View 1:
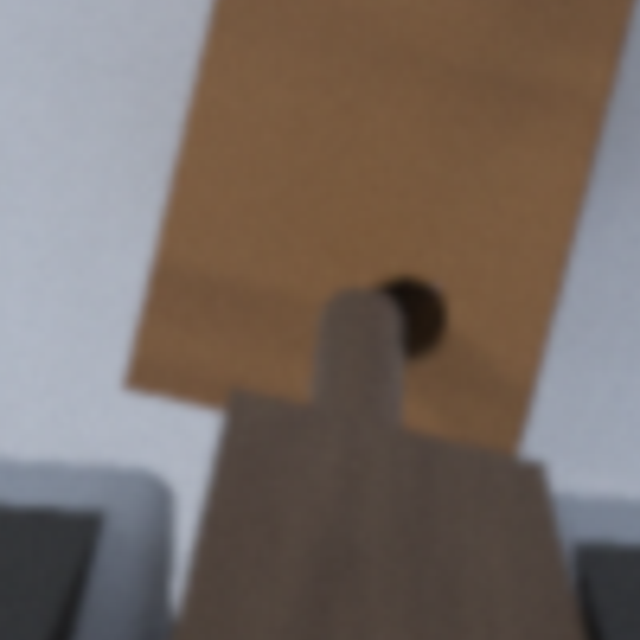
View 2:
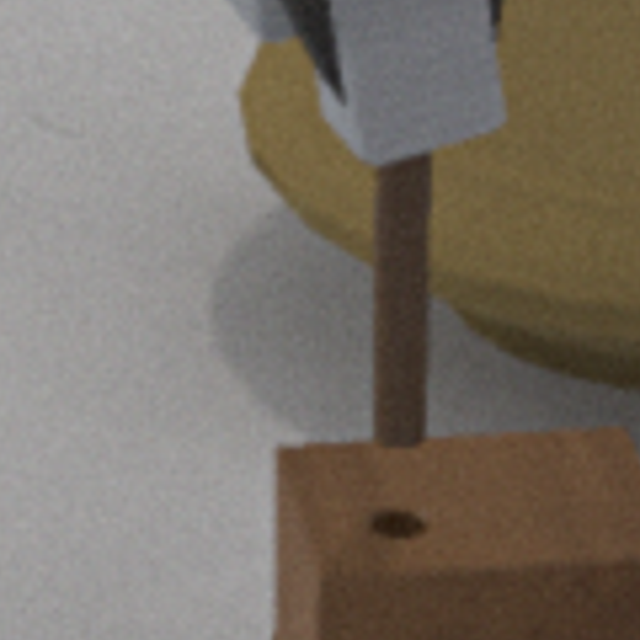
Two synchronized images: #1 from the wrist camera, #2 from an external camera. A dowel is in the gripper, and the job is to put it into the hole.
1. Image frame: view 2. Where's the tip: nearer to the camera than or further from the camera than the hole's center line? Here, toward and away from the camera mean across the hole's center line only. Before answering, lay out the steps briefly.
View 2: tip at (399, 436), hole at (399, 522)
View 1: tip at (359, 327), hole at (406, 319)
Let g be the gap along the axis, d the offset away from view 2's camera, and s the offset to the right in view 2
s ≈ -0.2 mm
In view 2 it looks 7.2 mm out along the axis: 0.87 g + 0.49 d = 7.2
In view 1 it looks -2.6 mm across the axis (right is positive): -0.89 d + 0.46 s = -2.6
Solving: g = 6.7 mm, d = 2.8 mm
Final answer: further

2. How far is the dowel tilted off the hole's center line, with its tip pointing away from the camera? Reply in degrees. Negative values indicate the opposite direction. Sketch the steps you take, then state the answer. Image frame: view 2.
Tip at (399, 436)
20 mm back along its center line: (402, 218)
If it were straight, that would be at (406, 217)
The difference has a component of 0.6 px nearer to the camera
At about 5.34 px/mm, that's 0.6 / 5.34 = 0.1 mm
Its back end leans asin(0.1 / 20) = 0° that way
Final answer: 0
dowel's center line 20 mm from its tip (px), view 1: (355, 430)
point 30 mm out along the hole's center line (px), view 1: (413, 466)
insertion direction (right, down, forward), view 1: [0.04, -0.12, 0.99]
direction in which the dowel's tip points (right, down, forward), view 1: [0.04, -0.13, 0.99]
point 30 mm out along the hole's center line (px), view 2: (408, 194)
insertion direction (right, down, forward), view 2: [-0.07, 0.85, 0.53]
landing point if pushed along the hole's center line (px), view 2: (397, 505)
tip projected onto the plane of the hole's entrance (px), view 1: (360, 301)

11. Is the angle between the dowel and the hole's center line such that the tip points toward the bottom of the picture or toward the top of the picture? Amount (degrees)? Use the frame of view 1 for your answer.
1° up
